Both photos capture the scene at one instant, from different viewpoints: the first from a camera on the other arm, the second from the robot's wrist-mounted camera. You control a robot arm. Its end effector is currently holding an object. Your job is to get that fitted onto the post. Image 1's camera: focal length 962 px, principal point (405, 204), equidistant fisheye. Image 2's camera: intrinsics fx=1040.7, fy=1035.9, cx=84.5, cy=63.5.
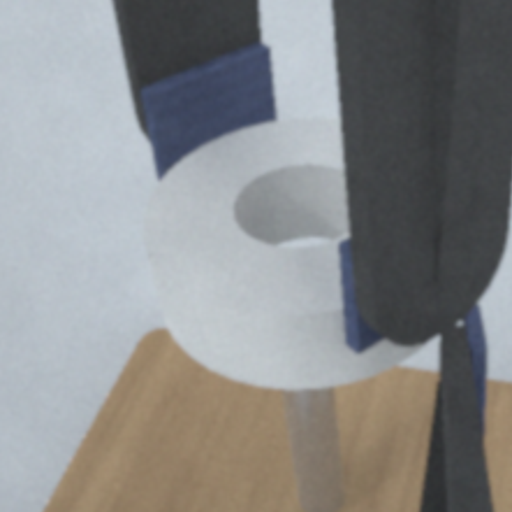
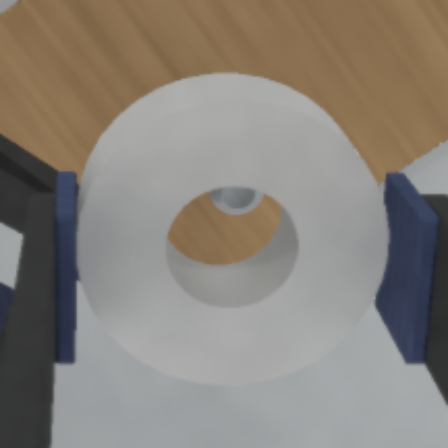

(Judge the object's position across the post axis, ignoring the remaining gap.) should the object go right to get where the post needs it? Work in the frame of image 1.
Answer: no
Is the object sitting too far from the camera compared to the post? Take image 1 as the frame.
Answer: No
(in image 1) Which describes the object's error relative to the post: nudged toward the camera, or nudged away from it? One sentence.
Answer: It's nudged toward the camera.
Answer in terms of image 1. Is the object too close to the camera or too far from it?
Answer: Too close
